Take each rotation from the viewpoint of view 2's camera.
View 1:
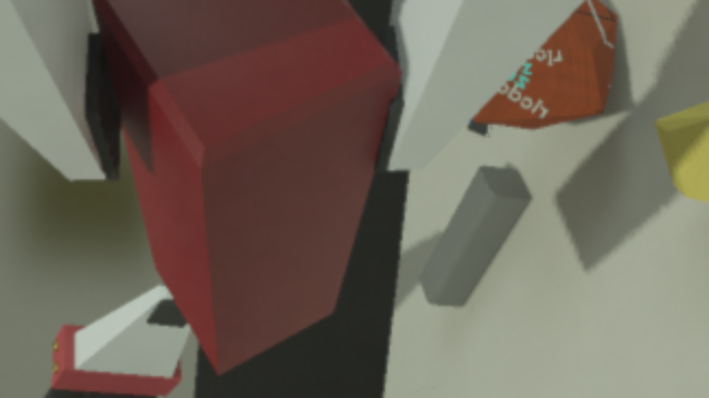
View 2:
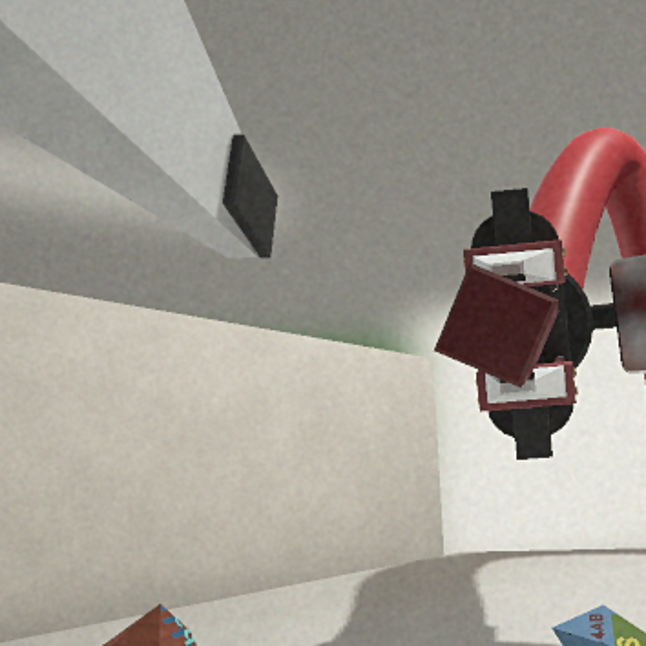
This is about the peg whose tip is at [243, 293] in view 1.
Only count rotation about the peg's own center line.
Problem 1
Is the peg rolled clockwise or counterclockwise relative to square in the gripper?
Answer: Clockwise
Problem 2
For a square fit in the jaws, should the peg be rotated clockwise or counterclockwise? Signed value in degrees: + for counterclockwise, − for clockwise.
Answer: 28
